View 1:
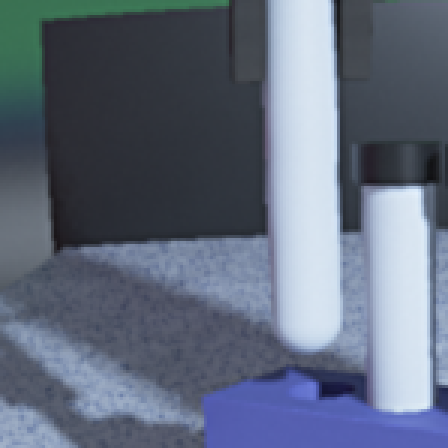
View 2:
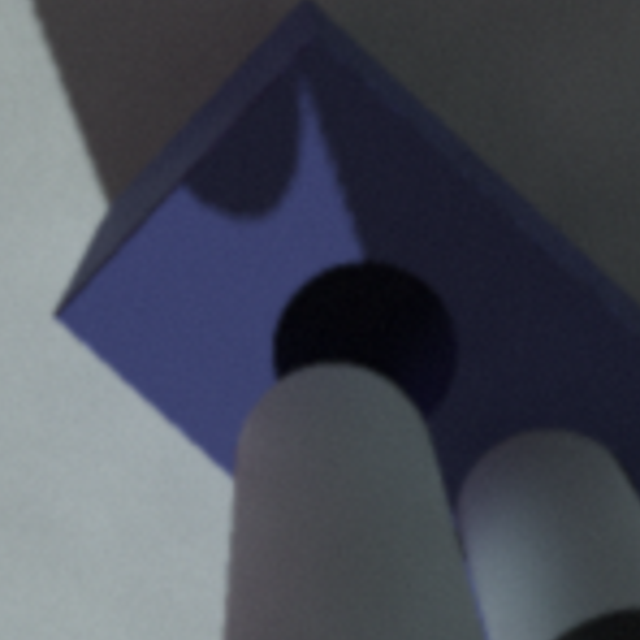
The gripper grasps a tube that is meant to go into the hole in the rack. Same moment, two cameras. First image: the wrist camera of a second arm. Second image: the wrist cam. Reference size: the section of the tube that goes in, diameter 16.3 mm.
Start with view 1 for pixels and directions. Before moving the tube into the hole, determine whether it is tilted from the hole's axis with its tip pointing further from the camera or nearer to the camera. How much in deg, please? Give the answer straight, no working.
0 degrees
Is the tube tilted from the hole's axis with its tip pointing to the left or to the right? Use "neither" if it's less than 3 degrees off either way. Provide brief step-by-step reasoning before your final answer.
Tip at (307, 352)
50 mm back along its center line: (300, 138)
If it were straight, that would be at (300, 138)
The difference has a component of 0.0 px to the right
At about 4.42 px/mm, that's 0.0 / 4.42 = 0.0 mm
Its back end leans asin(0.0 / 50) = 0° that way
Final answer: neither
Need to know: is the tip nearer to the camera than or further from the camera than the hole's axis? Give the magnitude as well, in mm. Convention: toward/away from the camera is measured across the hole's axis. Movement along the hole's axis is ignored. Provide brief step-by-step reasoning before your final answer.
View 1: tip at (307, 352), hole at (320, 390)
View 2: tip at (331, 438), hole at (364, 352)
Let g be the gap along the axis, d the offset away from view 1's camera, and s the offset to the right in view 1
s ≈ -2.7 mm
In view 1 it looks 9.1 mm out along the axis: 0.97 g + 0.25 d = 9.1
In view 2 it looks 6.7 mm out along the axis: 0.23 g - 0.93 d + 0.3 s = 6.7
Solving: g = 10.8 mm, d = -5.4 mm
Final answer: 5.4 mm nearer
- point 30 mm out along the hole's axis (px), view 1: (316, 267)
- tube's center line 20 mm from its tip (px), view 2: (338, 507)
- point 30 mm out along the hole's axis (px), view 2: (381, 440)
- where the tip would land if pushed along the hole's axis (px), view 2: (328, 406)
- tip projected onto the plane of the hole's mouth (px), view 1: (309, 396)
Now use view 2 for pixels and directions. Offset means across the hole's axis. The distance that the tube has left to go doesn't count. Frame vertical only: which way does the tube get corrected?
Toward the top
